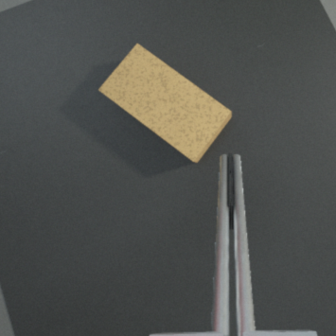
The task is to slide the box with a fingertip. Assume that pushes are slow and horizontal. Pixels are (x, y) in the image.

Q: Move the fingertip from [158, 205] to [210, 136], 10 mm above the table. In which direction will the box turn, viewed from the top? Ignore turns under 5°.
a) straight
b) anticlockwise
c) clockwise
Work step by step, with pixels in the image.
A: In the image, it goes mostly up.
The center of mass is at [168, 104].
The push's line passes right of the center of mass.
Pushing up, right of the center of mass, turns it counterclockwise.
Answer: b
